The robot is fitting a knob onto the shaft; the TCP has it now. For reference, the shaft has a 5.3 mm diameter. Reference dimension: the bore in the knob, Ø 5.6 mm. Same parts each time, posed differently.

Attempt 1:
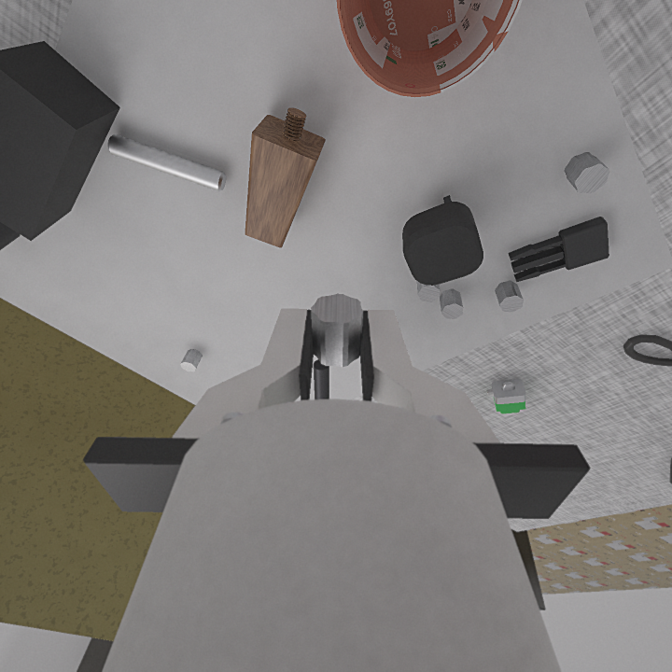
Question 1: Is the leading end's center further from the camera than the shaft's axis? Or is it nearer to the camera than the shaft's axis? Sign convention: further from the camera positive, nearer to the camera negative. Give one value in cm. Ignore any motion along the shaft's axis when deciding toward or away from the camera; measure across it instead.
0.01
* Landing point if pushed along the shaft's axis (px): (336, 364)

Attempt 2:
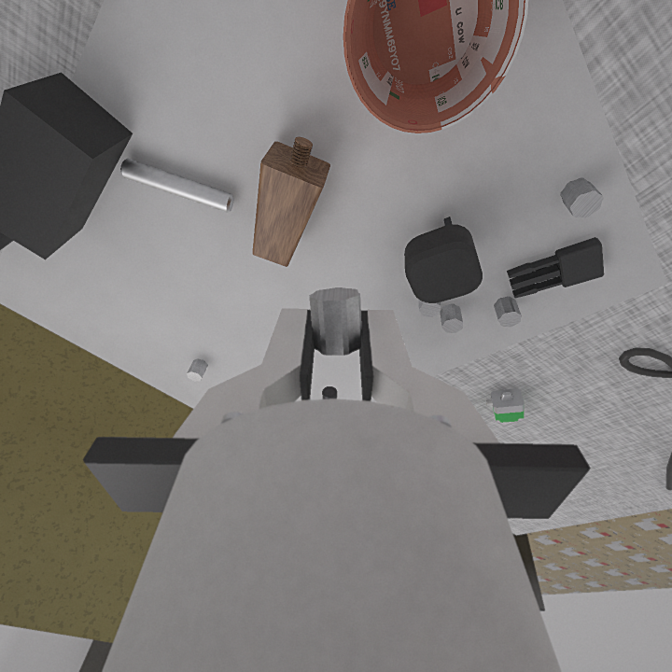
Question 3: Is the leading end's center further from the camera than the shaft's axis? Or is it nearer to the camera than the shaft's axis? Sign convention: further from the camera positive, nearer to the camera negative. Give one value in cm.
-0.03
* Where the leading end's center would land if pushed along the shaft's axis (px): (337, 392)

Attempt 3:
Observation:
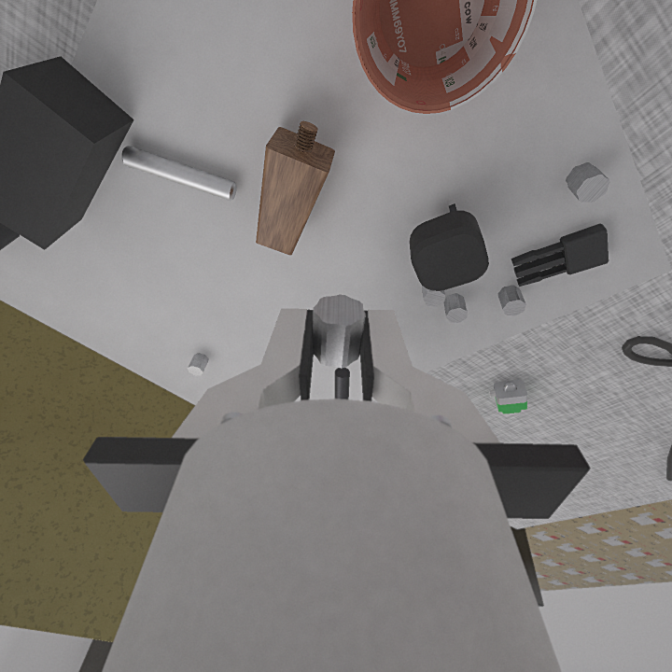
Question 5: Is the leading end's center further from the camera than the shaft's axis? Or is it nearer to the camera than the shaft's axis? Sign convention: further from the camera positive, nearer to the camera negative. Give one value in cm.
-0.23
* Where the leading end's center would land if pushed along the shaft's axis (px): (335, 376)

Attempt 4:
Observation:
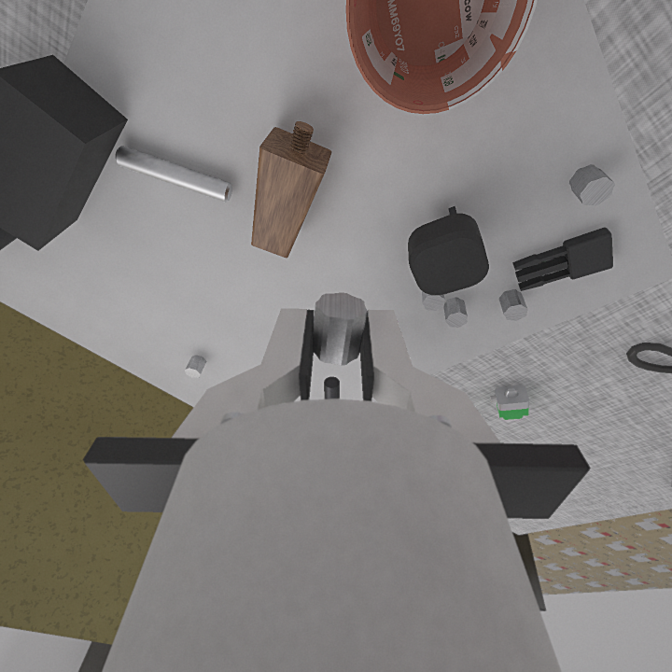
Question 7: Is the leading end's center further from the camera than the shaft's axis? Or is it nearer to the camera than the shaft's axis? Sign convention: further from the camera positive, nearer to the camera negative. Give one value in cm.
0.27
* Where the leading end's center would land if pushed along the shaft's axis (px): (335, 376)

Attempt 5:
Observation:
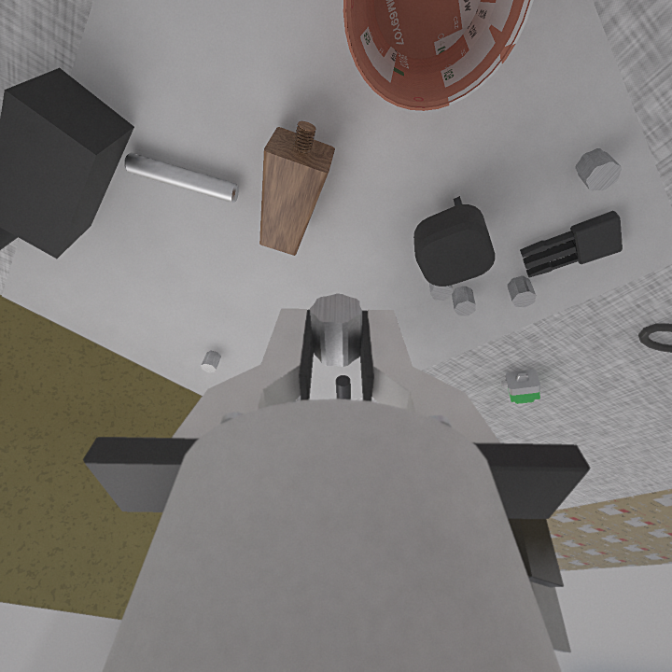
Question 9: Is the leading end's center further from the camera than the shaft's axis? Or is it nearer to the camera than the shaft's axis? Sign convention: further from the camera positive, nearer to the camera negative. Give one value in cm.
-0.11
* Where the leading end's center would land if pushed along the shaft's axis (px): (339, 383)

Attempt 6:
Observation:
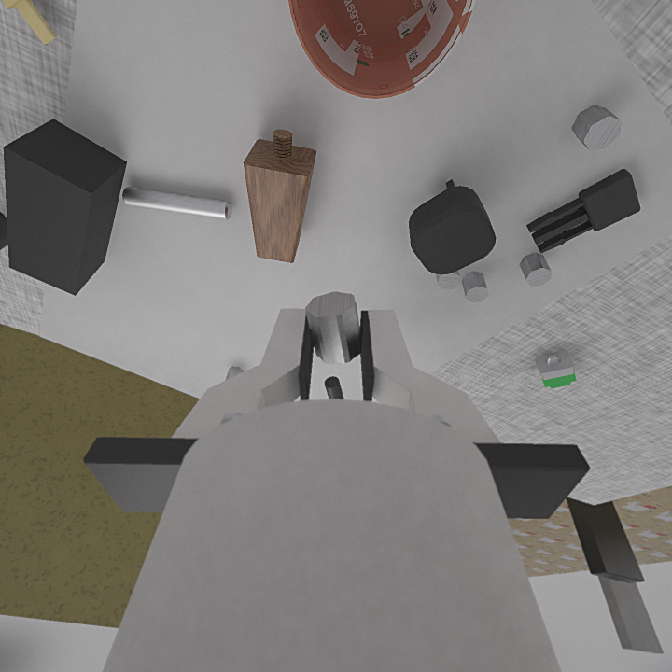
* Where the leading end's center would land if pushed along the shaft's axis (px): (346, 378)

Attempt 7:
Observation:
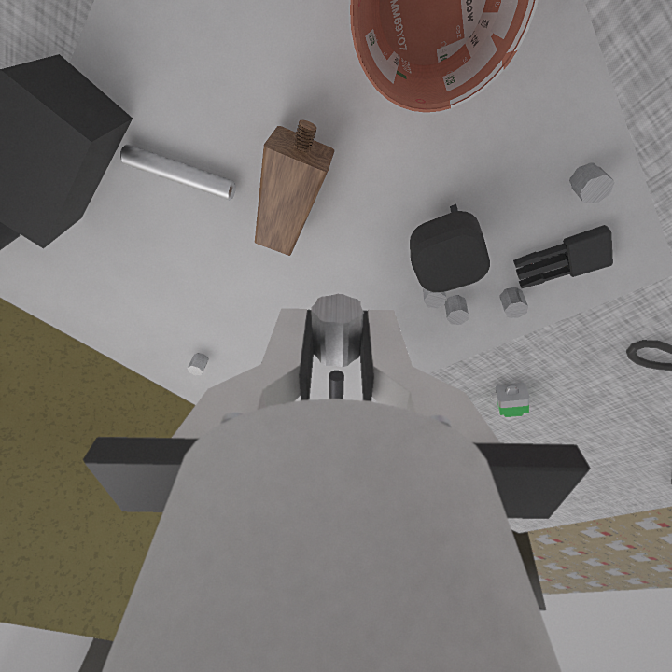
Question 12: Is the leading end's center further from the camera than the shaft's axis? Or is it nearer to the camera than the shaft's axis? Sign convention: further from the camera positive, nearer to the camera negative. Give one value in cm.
0.00
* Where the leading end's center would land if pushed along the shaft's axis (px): (336, 375)

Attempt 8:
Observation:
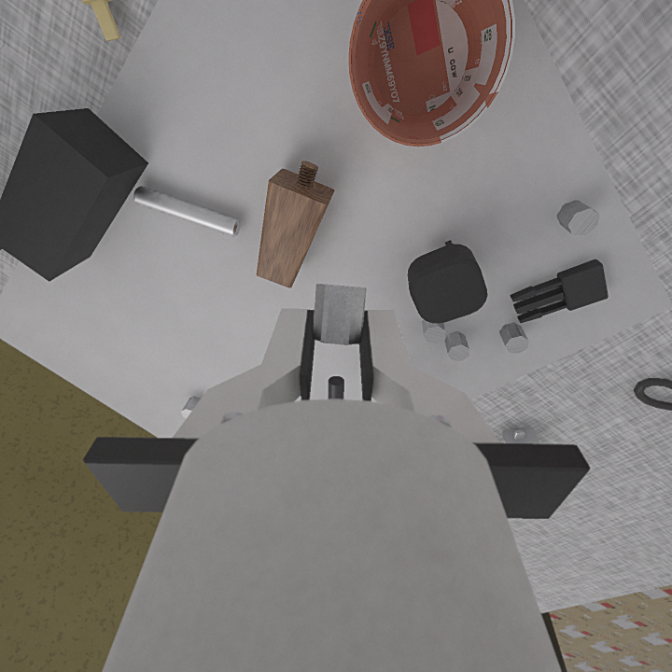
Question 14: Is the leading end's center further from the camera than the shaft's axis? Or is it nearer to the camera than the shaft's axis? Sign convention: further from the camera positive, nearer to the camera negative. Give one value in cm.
0.14
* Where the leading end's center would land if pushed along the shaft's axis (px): (336, 378)
